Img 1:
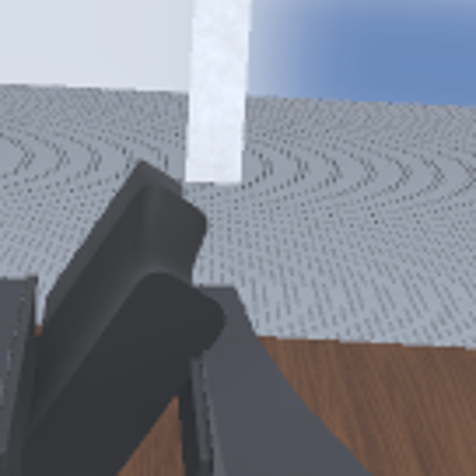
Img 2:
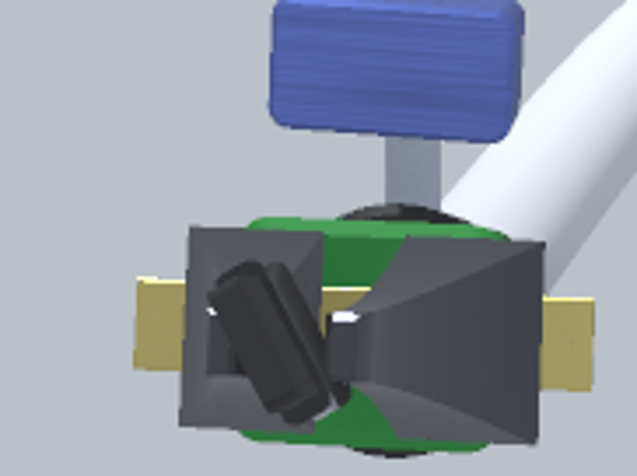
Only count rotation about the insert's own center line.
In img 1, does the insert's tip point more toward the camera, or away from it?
Away

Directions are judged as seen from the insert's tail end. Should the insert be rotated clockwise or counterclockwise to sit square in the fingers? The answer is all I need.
Counterclockwise

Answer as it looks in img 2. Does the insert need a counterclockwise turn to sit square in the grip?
No
